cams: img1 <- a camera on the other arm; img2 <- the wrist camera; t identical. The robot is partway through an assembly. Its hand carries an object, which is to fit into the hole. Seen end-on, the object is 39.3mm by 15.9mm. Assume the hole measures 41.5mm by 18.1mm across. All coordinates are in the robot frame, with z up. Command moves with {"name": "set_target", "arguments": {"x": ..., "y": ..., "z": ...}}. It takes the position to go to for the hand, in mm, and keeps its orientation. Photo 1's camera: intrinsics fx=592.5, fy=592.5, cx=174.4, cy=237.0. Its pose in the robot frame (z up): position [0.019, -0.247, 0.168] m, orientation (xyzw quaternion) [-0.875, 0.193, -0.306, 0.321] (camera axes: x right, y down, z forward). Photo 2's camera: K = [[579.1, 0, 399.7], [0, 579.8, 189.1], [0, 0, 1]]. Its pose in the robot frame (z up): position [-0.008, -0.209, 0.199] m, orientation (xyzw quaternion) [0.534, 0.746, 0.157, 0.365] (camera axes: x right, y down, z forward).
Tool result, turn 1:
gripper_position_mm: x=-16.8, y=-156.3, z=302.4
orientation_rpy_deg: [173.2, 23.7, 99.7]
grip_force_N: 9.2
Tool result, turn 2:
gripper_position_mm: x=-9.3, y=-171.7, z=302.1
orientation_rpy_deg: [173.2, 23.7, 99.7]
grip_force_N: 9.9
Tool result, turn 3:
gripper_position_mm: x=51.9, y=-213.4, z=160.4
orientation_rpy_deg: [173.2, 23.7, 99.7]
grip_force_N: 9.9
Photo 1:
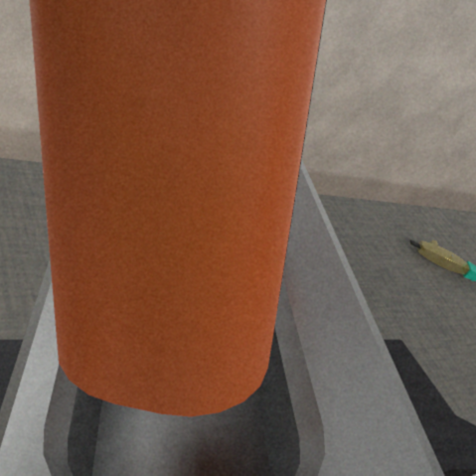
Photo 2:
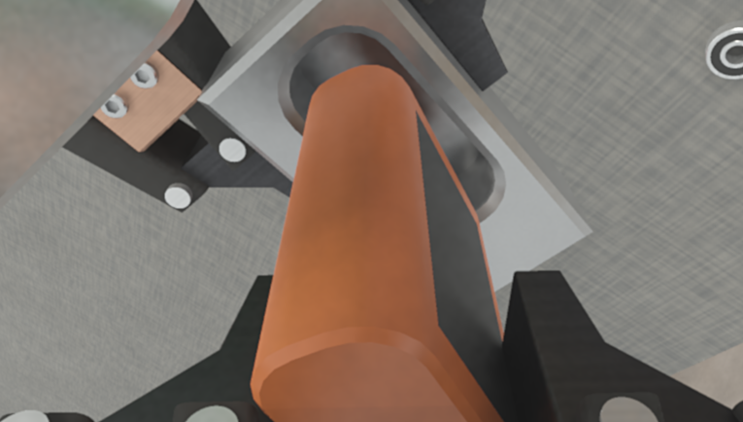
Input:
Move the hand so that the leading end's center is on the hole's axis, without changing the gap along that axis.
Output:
{"name": "set_target", "arguments": {"x": 49.6, "y": -214.0, "z": 160.1}}
